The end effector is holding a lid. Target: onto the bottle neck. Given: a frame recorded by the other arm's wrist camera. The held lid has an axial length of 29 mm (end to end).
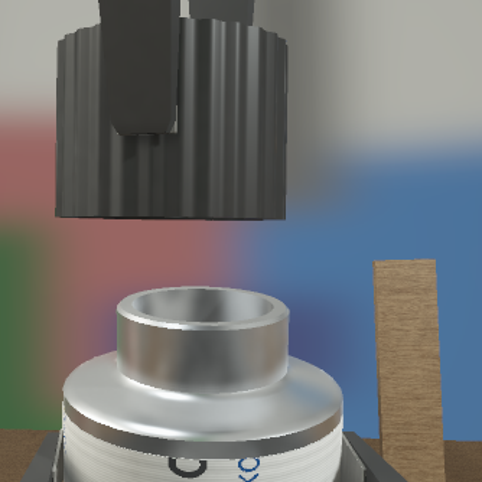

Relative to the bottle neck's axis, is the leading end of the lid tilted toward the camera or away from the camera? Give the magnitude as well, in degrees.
Toward, 7.9 degrees
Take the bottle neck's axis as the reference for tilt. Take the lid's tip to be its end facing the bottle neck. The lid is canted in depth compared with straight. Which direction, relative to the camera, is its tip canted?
Toward the camera
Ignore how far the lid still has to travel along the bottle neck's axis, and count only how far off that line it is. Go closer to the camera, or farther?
Farther.
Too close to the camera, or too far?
Too close.
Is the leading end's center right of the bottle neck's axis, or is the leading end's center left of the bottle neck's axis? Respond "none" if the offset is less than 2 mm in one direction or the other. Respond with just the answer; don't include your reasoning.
Left
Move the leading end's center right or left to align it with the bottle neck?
Right
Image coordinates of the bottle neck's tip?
[202, 303]
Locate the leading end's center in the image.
[169, 218]
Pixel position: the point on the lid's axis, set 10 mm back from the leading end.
[170, 161]
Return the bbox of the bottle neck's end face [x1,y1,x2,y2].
[120, 286, 285, 325]
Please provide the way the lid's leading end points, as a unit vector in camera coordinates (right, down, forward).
[-0.01, 1.00, 0.01]
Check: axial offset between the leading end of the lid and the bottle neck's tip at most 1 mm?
No
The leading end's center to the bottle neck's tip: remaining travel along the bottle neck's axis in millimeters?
17.2 mm
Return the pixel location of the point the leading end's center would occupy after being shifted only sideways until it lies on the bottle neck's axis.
[203, 213]
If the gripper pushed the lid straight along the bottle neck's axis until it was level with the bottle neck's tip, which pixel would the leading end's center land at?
[168, 314]
